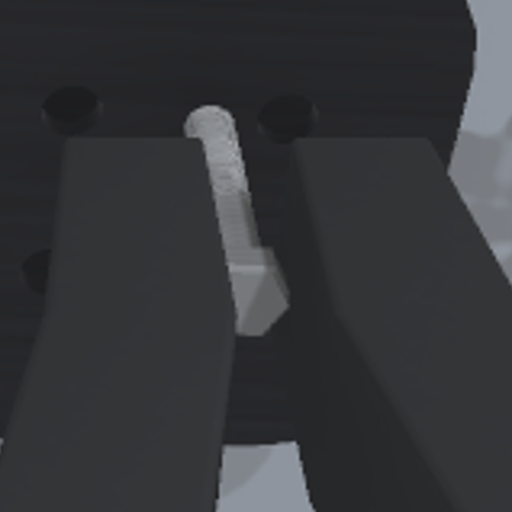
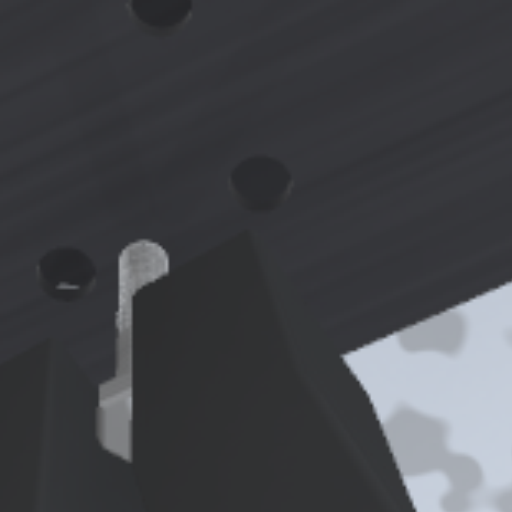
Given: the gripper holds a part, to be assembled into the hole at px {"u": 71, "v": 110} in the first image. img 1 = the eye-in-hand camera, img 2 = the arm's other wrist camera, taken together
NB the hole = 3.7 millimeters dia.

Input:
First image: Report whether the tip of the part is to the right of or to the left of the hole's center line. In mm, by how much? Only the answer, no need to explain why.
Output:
8.0 mm right
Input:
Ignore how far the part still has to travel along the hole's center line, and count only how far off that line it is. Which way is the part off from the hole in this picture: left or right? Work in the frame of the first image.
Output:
right
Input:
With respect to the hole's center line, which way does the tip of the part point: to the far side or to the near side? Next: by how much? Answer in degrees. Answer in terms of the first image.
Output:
3.5° to the far side
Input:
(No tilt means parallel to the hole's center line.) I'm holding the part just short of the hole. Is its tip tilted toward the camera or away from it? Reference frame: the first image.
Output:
Away from the camera.
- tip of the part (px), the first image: (208, 125)
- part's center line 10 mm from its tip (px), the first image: (227, 215)
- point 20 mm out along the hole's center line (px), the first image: (103, 314)
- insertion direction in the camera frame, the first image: [-0.01, -0.62, 0.78]
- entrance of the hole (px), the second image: (260, 184)
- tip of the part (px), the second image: (144, 261)
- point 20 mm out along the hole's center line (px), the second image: (255, 341)
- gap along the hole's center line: 1.9 mm
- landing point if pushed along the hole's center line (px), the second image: (145, 248)
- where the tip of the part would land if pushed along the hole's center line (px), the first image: (204, 107)
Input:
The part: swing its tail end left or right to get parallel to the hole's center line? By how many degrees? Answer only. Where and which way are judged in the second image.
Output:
3.2° left
